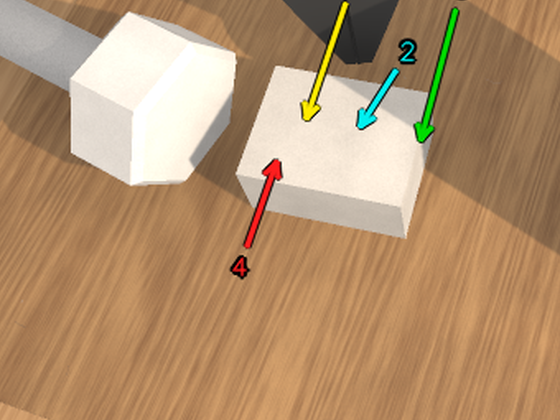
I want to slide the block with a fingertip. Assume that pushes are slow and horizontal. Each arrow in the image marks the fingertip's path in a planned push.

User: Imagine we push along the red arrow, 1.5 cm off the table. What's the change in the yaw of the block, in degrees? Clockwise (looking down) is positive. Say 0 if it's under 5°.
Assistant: 23

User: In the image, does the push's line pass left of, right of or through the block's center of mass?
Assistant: Left of it

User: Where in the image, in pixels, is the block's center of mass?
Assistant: [340, 151]

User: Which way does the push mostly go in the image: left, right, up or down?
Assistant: up

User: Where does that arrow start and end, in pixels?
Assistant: From [247, 245] to [276, 162]
